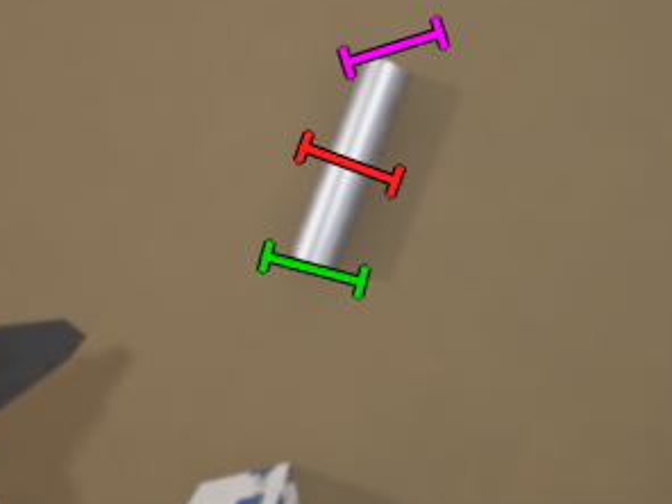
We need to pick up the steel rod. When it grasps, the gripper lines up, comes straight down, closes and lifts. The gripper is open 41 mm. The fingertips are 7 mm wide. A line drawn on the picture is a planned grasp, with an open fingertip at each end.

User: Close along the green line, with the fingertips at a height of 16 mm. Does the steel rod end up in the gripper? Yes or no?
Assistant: No
